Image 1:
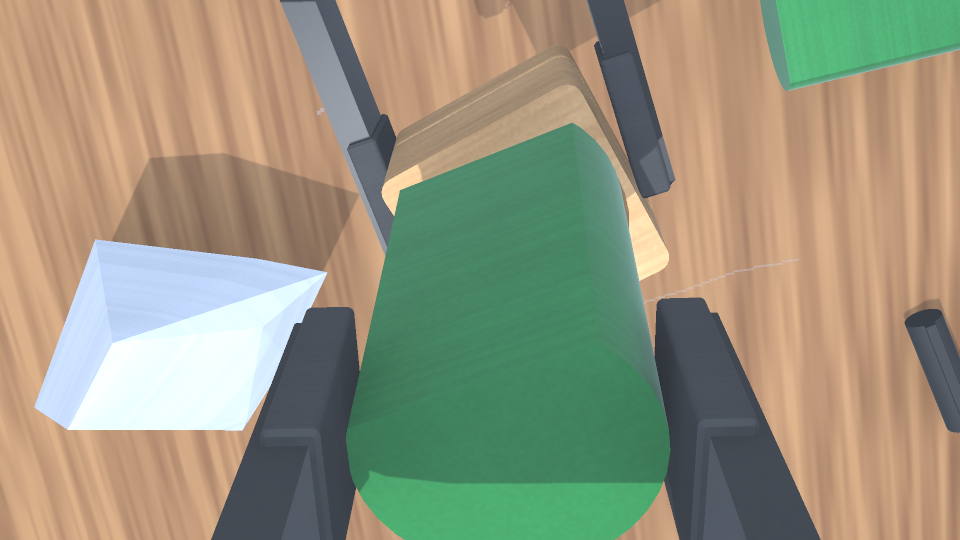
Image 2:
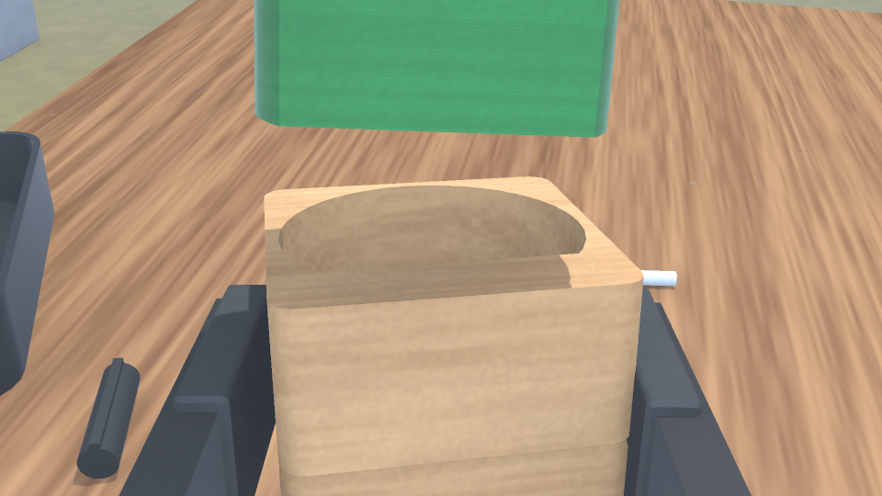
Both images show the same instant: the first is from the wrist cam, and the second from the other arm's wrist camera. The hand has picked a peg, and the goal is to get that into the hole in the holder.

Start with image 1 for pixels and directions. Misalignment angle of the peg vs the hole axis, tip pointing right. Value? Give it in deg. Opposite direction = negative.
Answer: +1

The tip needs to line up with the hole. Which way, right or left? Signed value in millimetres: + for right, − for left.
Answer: +2.6

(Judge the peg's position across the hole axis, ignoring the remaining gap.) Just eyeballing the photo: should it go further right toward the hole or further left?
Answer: It should go further right.

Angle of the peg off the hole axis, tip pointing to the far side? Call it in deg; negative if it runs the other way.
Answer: -5

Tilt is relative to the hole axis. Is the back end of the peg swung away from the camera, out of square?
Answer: Yes

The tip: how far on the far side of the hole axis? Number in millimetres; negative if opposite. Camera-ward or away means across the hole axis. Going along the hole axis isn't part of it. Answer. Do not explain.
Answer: -9.1

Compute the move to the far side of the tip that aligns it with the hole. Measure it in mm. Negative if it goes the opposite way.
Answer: +9.1

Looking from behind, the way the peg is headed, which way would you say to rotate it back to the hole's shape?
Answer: Counterclockwise.

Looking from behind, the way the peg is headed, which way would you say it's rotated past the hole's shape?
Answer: Clockwise.
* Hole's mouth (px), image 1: (527, 226)
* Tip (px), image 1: (509, 210)
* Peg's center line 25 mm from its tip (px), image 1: (508, 301)
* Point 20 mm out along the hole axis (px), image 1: (531, 278)
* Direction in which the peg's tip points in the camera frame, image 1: [0.03, -0.51, 0.86]
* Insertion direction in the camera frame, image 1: [0.01, -0.43, 0.90]
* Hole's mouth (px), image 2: (432, 230)
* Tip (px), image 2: (431, 116)
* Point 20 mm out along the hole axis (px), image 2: (431, 48)
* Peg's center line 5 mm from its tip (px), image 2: (434, 63)
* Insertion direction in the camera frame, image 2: [0.00, 0.93, 0.36]
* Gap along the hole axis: 15.1 mm
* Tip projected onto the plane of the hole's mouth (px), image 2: (432, 261)
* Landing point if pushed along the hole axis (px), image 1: (508, 175)
